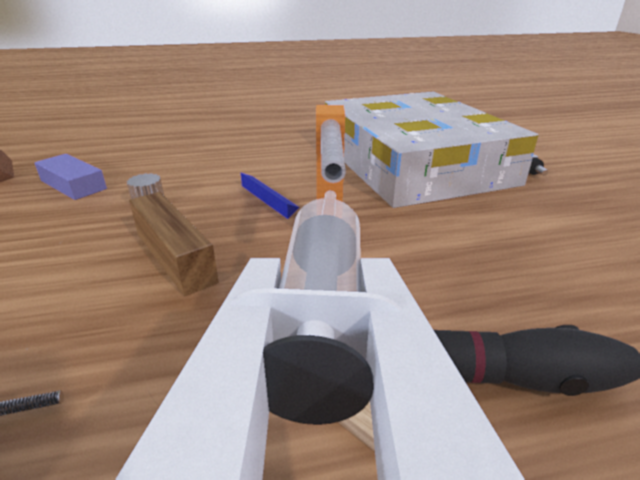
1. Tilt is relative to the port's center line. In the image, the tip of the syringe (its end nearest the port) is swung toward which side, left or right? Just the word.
right
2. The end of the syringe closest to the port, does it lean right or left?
It leans right.
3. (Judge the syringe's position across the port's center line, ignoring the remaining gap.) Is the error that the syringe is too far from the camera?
Yes
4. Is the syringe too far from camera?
Yes
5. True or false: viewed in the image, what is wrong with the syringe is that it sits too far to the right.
False
